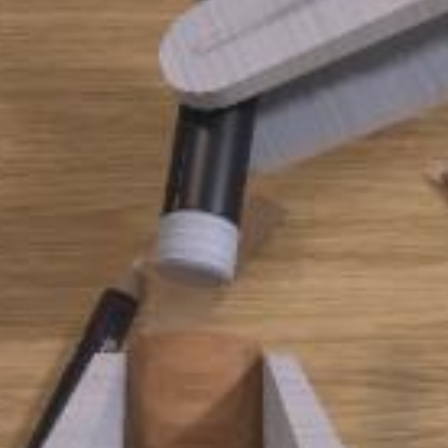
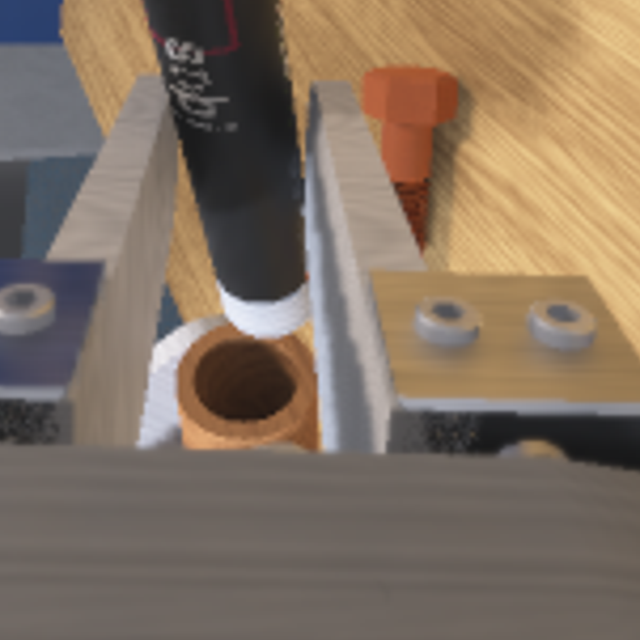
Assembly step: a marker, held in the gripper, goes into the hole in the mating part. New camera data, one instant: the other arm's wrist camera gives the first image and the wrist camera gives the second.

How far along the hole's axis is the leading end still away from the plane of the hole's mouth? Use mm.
18 mm
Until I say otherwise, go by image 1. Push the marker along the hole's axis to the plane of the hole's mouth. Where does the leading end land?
(191, 361)
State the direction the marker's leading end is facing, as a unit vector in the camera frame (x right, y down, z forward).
[-0.14, 0.97, -0.17]
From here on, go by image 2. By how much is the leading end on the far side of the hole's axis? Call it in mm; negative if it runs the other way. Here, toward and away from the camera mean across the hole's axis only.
2
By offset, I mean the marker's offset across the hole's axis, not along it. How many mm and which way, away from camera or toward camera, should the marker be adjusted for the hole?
2 mm toward the camera.
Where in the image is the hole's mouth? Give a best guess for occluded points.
(246, 376)
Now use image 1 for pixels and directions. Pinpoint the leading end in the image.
(191, 277)
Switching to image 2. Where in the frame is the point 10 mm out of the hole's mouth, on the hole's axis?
(243, 340)
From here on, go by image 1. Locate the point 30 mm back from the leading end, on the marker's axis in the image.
(212, 142)
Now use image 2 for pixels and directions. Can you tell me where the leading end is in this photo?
(271, 297)
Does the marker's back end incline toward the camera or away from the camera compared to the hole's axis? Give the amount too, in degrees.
Toward, 10°
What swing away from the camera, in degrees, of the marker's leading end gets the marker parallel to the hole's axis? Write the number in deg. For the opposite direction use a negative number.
-10
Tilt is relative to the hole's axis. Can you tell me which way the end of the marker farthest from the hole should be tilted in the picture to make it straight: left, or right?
Right
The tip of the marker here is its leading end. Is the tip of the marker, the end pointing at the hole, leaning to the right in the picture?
Yes
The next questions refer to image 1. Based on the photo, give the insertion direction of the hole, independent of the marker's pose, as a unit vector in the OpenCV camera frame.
[0.00, 0.96, -0.29]
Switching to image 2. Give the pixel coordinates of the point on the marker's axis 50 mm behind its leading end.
(232, 102)
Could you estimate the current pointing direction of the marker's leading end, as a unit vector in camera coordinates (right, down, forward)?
[0.10, 0.69, 0.72]
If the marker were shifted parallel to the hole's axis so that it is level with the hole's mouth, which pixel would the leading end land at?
(275, 363)
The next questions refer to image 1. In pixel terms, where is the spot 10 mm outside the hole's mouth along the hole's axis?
(195, 303)
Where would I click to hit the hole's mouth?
(194, 352)
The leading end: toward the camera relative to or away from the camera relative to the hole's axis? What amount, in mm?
Away, 6 mm
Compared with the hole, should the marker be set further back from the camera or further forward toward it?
Further forward
